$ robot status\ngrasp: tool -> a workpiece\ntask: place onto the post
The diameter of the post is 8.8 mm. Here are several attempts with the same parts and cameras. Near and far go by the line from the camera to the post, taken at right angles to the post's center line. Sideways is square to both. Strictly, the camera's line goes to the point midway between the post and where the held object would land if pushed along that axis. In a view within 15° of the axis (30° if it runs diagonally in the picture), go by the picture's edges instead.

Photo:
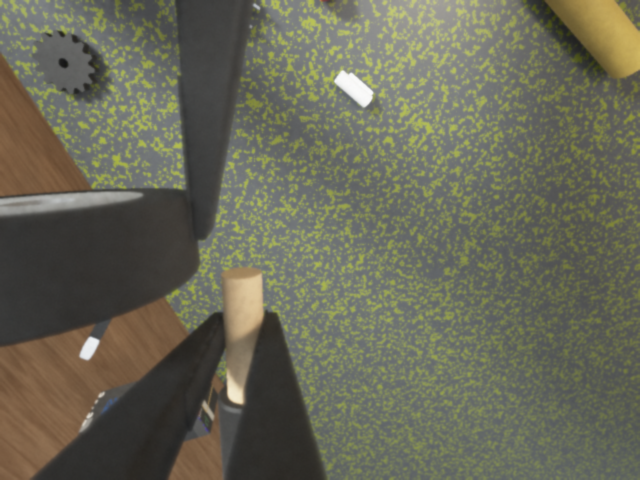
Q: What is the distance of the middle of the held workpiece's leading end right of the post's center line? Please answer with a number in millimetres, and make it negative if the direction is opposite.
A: -34.6

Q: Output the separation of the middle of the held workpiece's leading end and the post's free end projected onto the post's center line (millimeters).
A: 1.2 mm

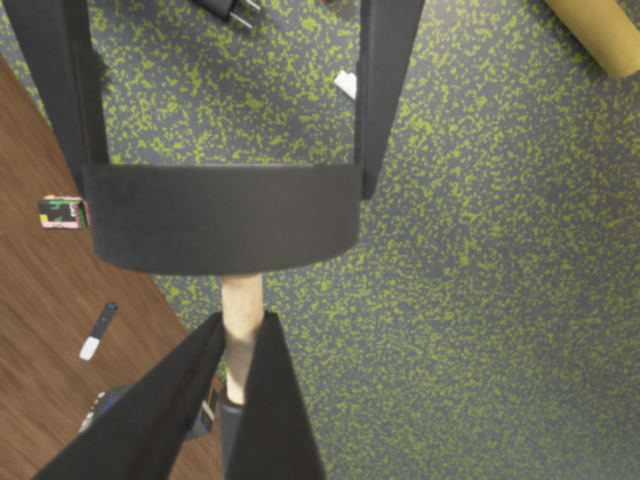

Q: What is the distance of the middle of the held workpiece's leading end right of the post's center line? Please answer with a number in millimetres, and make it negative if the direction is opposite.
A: -0.6

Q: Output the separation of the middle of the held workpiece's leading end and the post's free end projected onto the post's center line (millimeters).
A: 7.9 mm

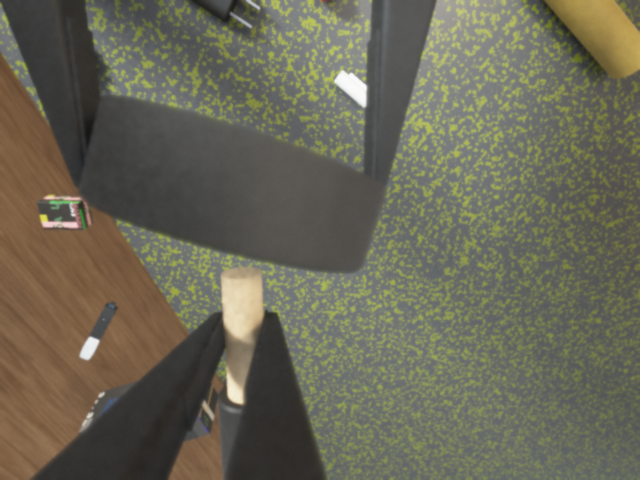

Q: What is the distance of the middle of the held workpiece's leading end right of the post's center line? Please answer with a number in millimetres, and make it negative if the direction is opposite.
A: -1.1

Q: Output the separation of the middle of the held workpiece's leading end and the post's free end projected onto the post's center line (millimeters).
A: 10.8 mm

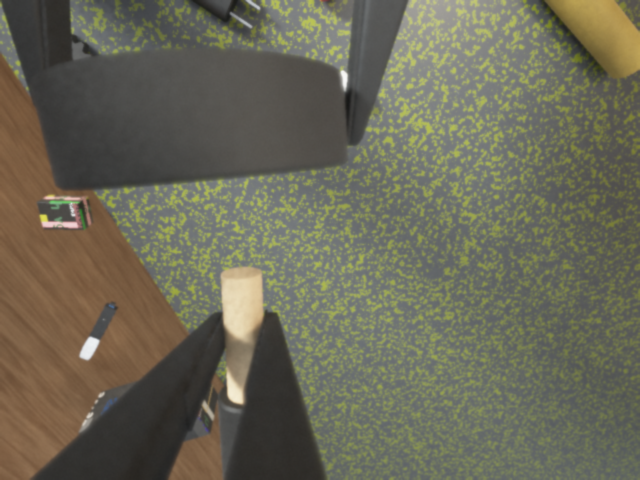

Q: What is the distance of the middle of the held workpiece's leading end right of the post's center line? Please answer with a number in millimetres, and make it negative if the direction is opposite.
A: -4.0

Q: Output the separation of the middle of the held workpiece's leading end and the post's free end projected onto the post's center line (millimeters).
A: 21.7 mm

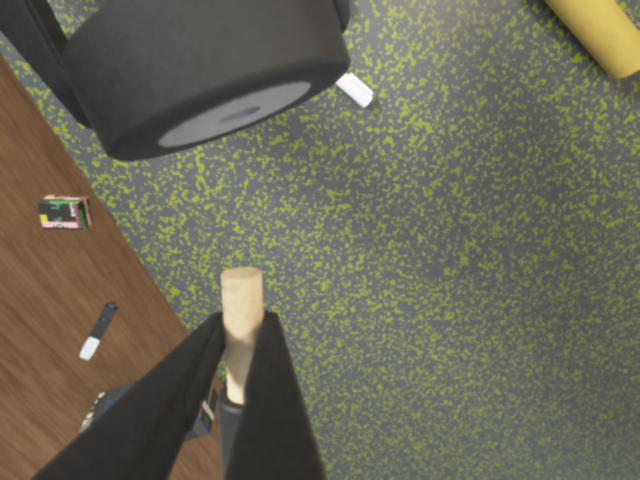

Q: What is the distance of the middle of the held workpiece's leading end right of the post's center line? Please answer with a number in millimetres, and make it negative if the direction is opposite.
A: 0.6

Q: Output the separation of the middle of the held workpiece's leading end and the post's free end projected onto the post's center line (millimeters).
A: 33.7 mm

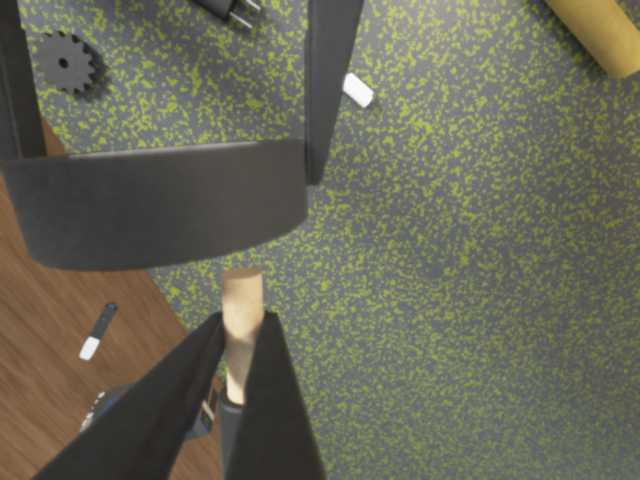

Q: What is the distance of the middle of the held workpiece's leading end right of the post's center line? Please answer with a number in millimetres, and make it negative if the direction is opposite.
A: -11.1

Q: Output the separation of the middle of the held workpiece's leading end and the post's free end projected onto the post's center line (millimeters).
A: 11.2 mm
